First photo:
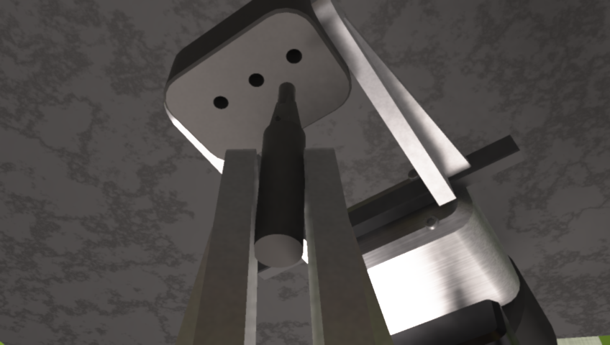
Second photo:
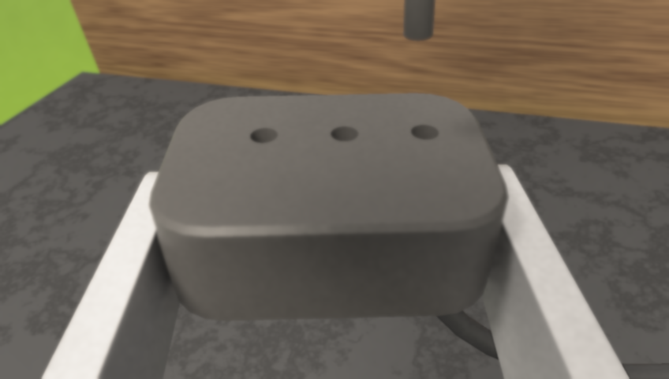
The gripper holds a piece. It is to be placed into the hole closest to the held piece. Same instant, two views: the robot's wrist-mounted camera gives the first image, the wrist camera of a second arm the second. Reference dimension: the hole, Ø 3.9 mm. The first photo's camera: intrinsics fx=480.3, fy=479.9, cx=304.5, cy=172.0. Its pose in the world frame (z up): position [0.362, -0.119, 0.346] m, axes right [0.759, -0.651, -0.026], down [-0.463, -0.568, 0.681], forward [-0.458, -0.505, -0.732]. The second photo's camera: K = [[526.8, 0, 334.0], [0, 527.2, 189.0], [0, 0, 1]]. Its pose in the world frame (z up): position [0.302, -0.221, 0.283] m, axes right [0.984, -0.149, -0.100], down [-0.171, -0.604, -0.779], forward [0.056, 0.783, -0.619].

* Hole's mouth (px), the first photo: (294, 56)
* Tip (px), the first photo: (287, 89)
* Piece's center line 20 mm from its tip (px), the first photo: (284, 143)
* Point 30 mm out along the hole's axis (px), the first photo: (299, 127)
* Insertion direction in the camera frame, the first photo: [-0.05, -0.65, 0.76]
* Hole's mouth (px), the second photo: (424, 132)
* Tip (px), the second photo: (418, 35)
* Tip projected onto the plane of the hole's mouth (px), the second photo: (409, 130)
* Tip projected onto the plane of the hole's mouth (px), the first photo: (285, 59)
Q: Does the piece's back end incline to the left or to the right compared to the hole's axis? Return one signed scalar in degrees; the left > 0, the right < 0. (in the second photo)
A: +3
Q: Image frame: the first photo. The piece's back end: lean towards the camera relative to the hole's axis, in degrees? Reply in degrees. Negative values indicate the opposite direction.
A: 0
